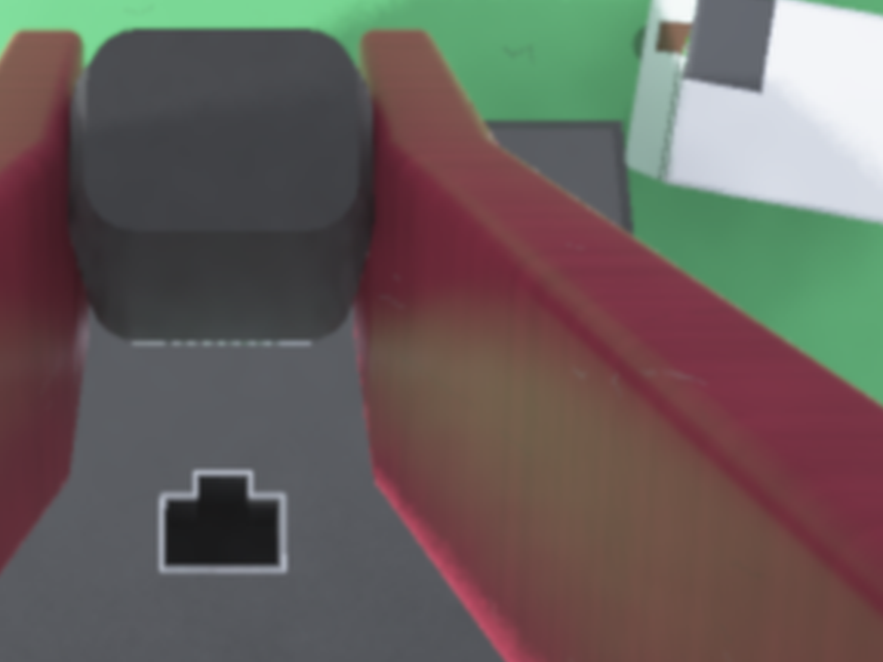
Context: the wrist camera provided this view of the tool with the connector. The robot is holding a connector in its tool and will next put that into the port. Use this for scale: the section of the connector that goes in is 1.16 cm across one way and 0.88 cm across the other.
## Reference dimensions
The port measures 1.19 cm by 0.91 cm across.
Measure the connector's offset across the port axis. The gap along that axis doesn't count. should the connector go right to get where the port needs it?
yes
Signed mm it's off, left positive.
1 mm
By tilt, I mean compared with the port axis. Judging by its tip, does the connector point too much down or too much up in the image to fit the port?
up
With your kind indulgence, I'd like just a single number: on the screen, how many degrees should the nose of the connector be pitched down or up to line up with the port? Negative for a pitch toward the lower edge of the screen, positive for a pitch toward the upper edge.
-5°
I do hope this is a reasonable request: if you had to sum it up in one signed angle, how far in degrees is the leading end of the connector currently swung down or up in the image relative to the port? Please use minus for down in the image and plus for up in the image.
+5°
